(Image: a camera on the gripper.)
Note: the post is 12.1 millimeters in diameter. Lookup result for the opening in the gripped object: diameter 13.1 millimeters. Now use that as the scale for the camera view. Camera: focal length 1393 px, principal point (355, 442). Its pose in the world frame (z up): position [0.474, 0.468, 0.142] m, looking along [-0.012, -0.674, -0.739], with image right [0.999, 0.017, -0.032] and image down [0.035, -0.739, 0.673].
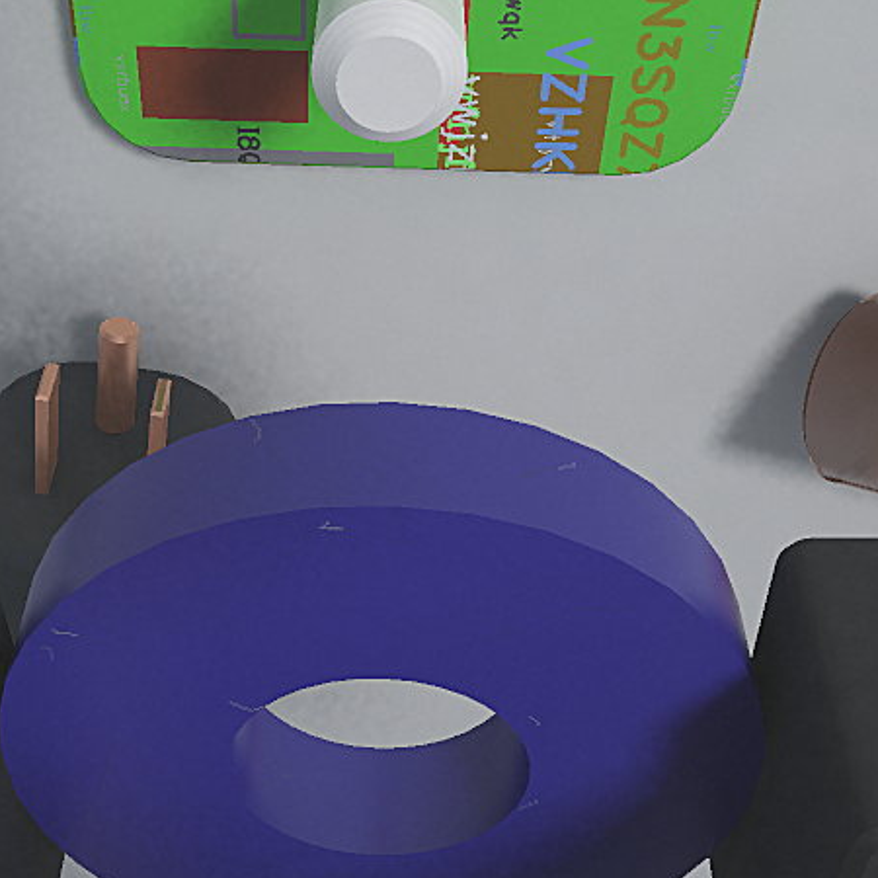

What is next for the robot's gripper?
It's lined up and straight, so guide it straight on.

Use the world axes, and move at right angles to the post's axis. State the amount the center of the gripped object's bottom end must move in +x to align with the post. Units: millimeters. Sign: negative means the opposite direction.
-0.5

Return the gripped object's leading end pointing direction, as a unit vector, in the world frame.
[0.00, 0.00, -1.00]

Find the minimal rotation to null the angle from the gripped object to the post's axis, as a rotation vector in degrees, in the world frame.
[0, 0, 0]

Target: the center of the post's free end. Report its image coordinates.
(388, 85)

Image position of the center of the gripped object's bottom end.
(381, 664)

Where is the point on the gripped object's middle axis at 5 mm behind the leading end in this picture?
(379, 754)

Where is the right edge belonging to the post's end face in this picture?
(441, 86)

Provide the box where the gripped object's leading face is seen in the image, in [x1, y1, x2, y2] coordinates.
[27, 398, 739, 854]

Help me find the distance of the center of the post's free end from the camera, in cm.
10.9 cm

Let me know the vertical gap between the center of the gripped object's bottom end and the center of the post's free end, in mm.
55.7 mm

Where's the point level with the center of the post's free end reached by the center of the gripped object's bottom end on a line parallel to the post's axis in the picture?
(394, 85)
